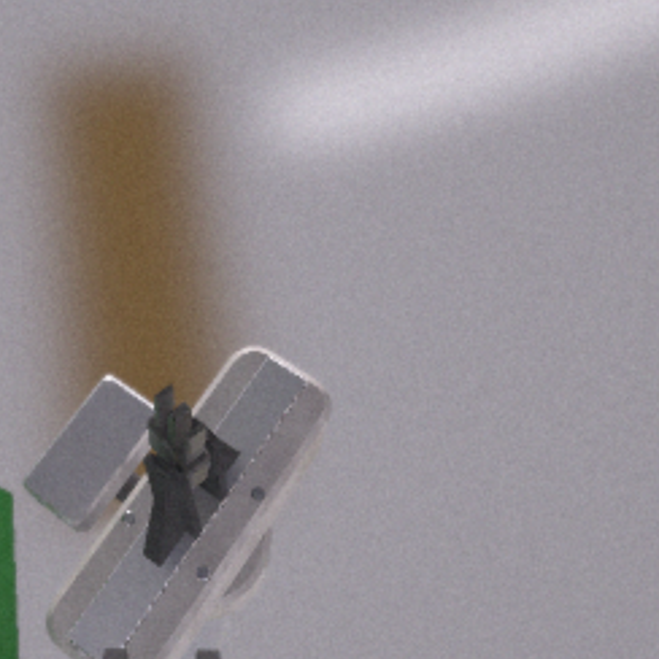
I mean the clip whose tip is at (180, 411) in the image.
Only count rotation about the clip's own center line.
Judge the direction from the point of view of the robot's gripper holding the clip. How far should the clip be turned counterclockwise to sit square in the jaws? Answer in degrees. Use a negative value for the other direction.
-16
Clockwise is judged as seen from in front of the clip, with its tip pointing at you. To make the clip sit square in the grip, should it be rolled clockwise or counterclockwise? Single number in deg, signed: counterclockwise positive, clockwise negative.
16
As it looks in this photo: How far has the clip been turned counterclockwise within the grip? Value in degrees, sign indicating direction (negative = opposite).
-16
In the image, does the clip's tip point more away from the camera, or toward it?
Toward
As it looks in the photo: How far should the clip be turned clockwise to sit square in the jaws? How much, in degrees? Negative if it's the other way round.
-16
